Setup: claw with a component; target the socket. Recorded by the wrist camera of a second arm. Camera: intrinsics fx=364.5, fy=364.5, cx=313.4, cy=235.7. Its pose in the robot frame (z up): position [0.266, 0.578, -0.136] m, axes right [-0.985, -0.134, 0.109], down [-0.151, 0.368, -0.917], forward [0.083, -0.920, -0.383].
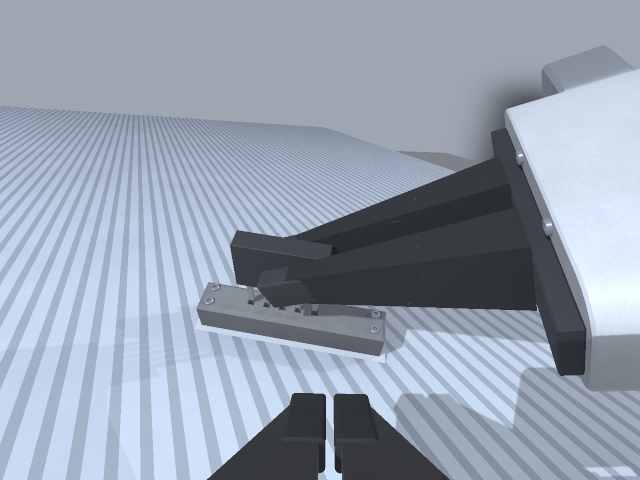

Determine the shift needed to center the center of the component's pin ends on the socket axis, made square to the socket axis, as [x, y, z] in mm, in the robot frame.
[0.2, -0.1, 0.0]

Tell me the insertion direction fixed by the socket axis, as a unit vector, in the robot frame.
[0.00, -0.40, -0.91]

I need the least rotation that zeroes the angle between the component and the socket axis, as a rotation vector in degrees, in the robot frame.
[0, 0, 0]
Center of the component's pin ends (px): [282, 303]
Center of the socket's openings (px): [282, 306]
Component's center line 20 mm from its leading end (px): [282, 278]
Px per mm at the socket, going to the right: 2.0
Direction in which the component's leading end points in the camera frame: [-0.05, 0.69, 0.72]
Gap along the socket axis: 3 mm
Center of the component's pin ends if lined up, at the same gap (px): [282, 303]
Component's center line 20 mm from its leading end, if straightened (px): [282, 278]
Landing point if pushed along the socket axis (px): [283, 306]
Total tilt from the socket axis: 0 degrees
